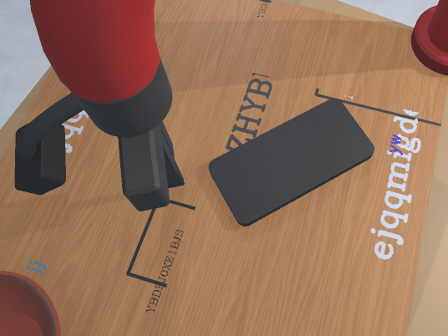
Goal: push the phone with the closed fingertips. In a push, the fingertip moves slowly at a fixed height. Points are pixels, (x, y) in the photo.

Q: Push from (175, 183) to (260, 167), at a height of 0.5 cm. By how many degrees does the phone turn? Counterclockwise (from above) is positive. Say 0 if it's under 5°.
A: 0
